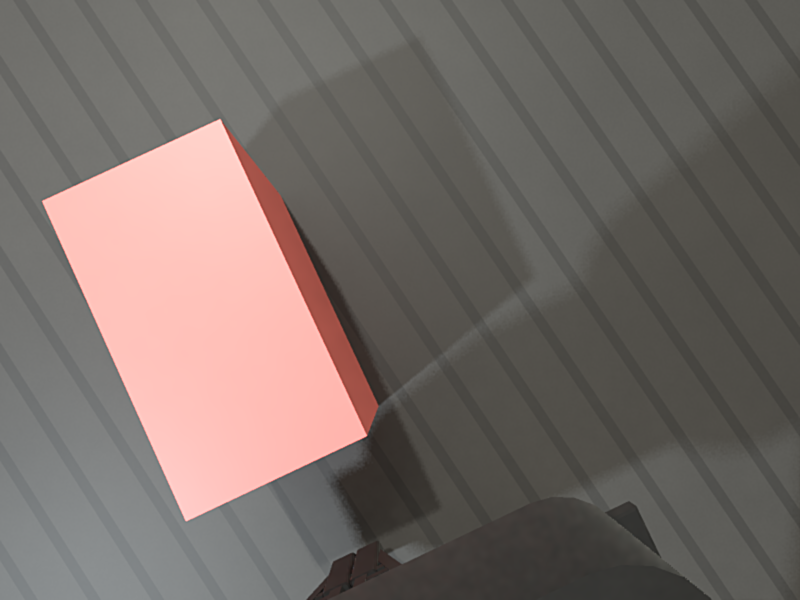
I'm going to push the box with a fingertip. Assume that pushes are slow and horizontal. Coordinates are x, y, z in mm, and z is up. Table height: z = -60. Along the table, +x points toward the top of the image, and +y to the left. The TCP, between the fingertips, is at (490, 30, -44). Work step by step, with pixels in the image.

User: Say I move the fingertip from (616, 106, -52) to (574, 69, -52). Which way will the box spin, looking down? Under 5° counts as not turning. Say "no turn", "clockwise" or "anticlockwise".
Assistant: Center of mass: (243, 323)
Path: (117, 143) to (233, 278)
Looking along the push, its line passes 2 mm left of the center of mass.
That leaves almost no lever to turn it.
Answer: no turn
